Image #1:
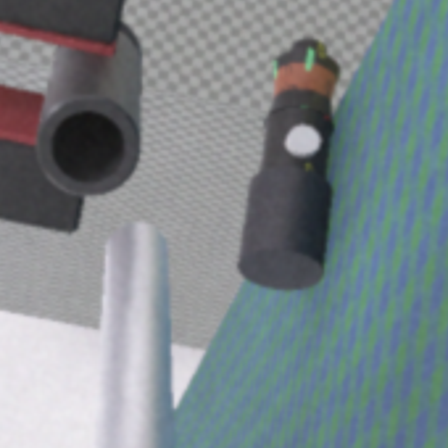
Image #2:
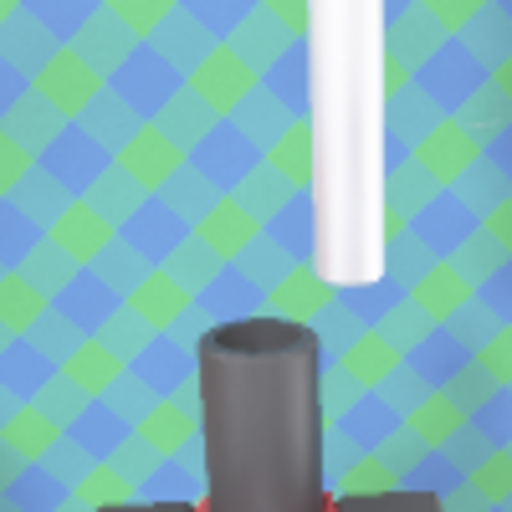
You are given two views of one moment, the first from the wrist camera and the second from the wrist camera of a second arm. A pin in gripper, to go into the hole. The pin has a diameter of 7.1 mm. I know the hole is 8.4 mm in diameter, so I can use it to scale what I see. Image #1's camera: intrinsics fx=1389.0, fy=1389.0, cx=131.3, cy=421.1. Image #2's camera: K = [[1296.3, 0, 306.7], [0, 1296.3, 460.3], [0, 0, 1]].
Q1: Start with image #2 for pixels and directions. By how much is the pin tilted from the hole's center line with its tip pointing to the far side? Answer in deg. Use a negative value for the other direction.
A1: 0
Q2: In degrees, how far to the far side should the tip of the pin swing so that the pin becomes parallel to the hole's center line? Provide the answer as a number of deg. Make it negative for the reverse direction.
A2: 0
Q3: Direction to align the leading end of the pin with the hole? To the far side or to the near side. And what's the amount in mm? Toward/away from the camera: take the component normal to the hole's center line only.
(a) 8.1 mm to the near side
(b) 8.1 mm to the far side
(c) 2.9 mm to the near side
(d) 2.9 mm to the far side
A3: a
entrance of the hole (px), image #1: (88, 147)
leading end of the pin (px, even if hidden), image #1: (137, 248)
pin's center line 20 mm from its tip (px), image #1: (136, 322)
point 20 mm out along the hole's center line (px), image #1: (80, 210)
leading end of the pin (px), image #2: (350, 279)
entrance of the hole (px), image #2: (258, 336)
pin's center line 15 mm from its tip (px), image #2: (348, 130)
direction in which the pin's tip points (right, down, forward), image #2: [0.03, 0.90, 0.43]
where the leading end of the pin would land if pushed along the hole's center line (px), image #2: (350, 307)
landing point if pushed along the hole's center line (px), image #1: (137, 239)
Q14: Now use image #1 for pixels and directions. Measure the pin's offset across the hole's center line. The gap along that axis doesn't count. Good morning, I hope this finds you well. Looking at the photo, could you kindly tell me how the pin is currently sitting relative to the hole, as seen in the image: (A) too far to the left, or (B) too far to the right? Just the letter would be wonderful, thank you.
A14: B
